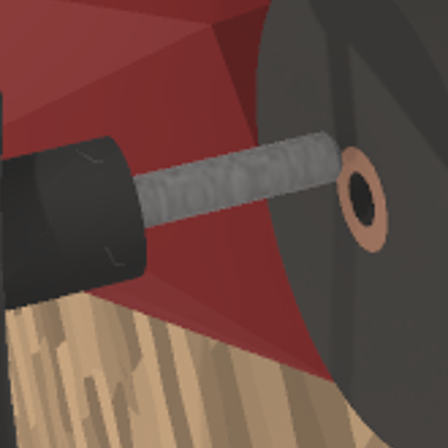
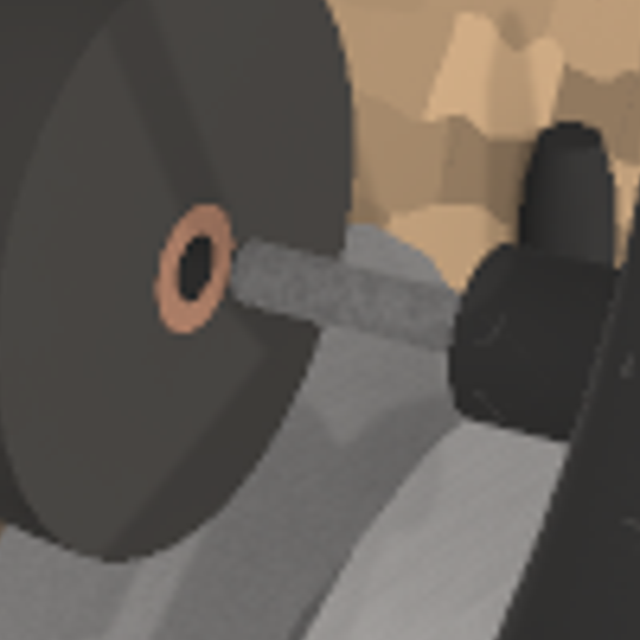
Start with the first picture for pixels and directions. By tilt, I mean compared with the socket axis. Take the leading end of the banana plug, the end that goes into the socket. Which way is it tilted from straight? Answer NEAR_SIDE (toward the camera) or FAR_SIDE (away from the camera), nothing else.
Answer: NEAR_SIDE

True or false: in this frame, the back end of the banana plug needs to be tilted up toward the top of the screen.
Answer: True

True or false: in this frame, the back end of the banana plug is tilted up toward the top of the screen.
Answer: False

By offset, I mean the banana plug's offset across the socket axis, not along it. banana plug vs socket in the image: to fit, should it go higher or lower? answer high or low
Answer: low

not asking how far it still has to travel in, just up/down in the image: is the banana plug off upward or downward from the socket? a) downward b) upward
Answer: b

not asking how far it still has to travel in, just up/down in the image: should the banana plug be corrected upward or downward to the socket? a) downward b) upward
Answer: a

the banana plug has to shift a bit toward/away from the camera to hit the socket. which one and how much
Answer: toward, 0.6 mm

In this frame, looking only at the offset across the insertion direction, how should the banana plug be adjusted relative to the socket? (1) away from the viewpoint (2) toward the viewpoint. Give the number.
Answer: 2
